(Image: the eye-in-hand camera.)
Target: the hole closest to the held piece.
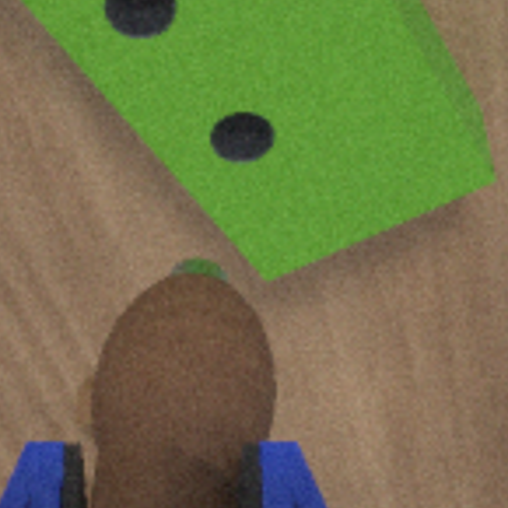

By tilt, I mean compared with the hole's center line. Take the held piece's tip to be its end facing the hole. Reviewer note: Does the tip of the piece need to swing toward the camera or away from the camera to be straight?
The tip needs to swing 3° toward the camera.

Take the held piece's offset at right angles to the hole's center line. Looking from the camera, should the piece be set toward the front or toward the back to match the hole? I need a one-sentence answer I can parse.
It should be set toward the back.

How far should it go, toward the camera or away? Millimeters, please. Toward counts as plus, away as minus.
-5 mm

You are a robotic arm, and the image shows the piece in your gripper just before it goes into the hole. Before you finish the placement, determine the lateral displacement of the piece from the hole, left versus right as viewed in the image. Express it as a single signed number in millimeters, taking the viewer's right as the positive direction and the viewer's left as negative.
-6 mm

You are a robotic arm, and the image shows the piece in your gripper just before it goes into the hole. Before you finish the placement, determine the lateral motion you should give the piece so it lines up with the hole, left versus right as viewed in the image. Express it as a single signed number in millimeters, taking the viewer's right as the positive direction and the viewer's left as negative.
+6 mm

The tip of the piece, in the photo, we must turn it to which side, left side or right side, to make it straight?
left

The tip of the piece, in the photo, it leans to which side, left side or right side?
right

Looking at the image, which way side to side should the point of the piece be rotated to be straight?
Left
